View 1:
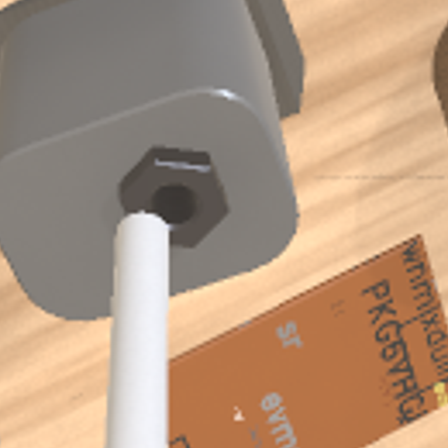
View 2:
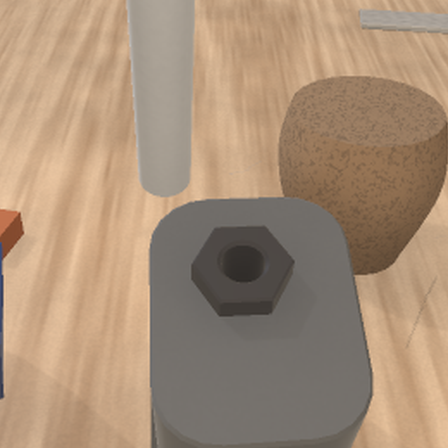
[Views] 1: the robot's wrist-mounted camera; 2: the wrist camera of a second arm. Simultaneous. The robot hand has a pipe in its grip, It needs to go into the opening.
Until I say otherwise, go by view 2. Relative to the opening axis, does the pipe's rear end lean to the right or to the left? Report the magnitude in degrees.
Right, 1 deg

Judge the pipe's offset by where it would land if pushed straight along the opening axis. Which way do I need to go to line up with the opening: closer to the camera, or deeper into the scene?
Deeper into the scene.

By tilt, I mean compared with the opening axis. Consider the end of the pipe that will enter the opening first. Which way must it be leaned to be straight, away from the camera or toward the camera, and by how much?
Toward the camera, 3°

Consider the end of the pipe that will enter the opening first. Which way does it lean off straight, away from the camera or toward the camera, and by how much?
Away from the camera, 3°
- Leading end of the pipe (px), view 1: (142, 233)
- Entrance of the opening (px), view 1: (174, 206)
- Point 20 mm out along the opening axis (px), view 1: (180, 286)
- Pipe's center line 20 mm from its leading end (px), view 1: (139, 333)
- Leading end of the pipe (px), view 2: (164, 175)
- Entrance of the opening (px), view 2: (243, 261)
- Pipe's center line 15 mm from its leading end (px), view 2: (163, 97)
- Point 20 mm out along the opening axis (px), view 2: (250, 180)
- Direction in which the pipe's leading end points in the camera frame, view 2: [-0.11, 0.54, 0.84]
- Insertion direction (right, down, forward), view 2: [-0.08, 0.58, 0.81]
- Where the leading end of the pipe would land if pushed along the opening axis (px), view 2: (169, 270)
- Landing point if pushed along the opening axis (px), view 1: (138, 145)

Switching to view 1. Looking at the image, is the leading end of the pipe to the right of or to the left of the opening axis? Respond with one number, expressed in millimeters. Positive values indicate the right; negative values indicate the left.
-4.5

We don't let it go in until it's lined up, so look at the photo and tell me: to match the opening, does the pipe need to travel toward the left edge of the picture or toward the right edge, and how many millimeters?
Toward the right edge, 4.5 mm

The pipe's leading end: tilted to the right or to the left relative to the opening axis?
Right

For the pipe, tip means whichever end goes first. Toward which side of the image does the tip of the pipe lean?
Right
